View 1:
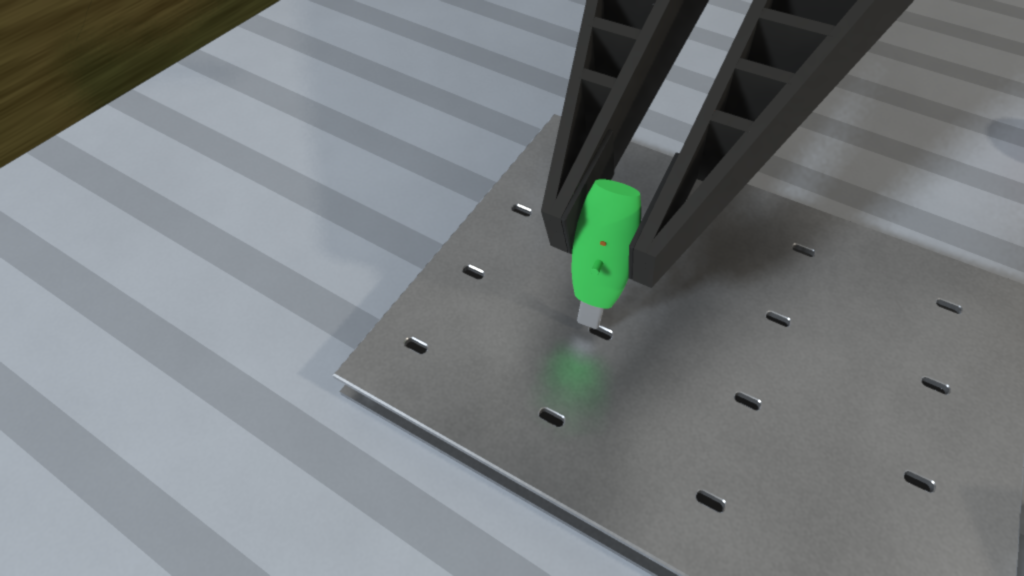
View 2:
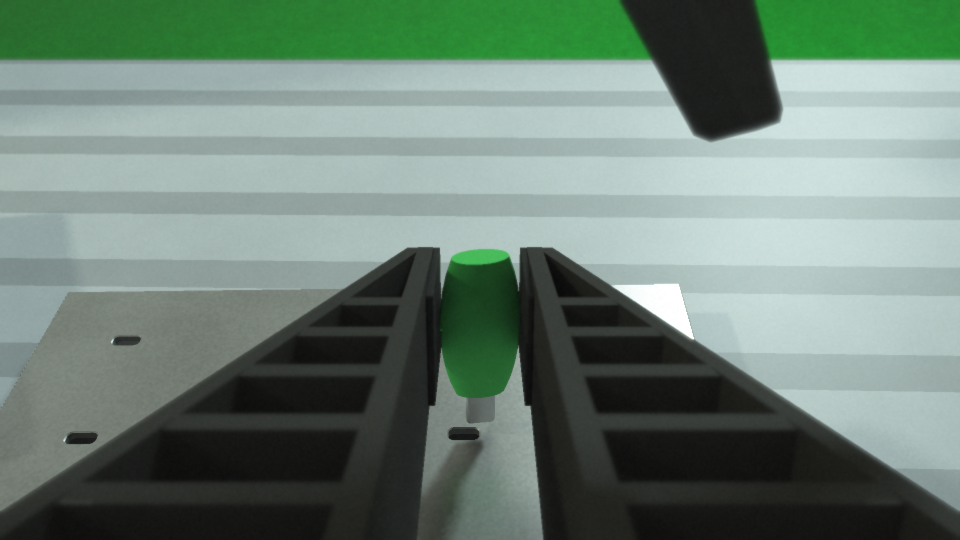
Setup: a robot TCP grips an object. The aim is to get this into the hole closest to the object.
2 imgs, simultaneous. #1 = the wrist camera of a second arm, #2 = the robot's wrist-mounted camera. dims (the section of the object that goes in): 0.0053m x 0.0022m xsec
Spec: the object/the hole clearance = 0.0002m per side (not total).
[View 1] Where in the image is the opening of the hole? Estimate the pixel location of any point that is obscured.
[600, 331]
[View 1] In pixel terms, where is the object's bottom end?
[588, 322]
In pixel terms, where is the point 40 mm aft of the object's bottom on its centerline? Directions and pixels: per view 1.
[616, 190]
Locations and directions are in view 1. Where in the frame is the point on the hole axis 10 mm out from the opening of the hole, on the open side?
[606, 307]
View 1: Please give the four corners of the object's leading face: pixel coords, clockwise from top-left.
[579, 315], [600, 323], [597, 330], [576, 322]
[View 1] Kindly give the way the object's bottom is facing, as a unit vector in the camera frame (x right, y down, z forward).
[-0.03, 0.66, 0.75]
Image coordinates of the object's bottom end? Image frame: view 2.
[480, 417]
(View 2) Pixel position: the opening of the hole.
[463, 433]
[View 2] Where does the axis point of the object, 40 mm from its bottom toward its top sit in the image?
[480, 259]
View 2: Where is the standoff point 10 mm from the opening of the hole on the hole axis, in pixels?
[462, 398]
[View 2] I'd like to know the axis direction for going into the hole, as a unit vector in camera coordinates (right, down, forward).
[0.02, 0.76, 0.65]
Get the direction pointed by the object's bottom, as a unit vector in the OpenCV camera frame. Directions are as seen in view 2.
[0.00, 0.71, 0.70]
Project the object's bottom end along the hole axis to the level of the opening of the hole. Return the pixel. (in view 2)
[480, 428]
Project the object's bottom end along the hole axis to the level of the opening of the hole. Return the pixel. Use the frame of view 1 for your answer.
[586, 329]
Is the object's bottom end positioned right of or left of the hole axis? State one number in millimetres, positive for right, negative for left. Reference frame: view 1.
-3.3
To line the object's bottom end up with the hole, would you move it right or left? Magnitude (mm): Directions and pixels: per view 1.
Right, 3.3 mm
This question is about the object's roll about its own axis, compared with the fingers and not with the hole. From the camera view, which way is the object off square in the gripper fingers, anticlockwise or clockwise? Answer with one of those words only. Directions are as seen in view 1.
anticlockwise
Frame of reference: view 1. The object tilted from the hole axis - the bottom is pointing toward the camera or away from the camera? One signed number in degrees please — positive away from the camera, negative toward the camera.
-4
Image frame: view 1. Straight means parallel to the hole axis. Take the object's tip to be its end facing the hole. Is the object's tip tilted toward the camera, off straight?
Yes.
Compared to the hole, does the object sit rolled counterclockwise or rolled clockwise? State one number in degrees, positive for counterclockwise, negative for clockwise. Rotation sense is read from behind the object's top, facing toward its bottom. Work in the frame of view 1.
+6
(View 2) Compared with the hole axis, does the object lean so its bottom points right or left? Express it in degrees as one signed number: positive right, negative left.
-1
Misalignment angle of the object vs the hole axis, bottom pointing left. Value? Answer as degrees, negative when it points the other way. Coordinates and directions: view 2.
+1
